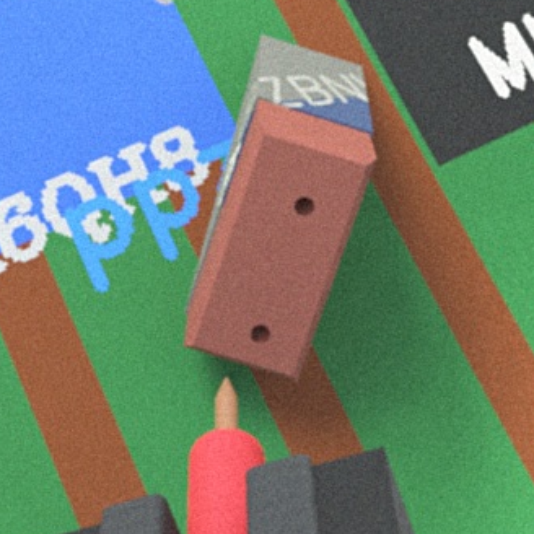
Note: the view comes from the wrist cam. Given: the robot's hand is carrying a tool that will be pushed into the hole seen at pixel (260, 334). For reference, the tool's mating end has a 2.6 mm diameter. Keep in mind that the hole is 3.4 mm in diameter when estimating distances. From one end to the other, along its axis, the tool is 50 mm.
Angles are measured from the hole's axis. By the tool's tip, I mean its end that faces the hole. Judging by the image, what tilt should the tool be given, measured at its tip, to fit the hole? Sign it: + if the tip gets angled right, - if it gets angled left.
2°
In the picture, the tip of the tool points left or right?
left
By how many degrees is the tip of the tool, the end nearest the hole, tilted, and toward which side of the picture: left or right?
2° to the left
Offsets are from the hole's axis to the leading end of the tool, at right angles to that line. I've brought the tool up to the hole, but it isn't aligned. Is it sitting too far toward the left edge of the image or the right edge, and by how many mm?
The left edge, 4.8 mm
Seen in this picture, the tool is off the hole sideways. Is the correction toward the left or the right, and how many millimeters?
Toward the right, 4.8 mm
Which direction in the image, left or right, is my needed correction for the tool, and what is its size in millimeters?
Right, 4.8 mm
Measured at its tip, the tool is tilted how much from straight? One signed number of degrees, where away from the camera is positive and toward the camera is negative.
-8°
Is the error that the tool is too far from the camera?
No
